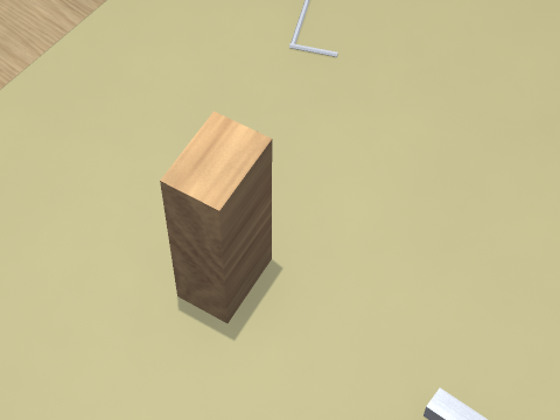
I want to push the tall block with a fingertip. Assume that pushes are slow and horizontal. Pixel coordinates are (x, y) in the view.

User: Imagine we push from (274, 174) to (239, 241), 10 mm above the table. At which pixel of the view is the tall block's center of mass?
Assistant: (221, 223)

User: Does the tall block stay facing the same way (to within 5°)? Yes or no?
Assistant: Yes
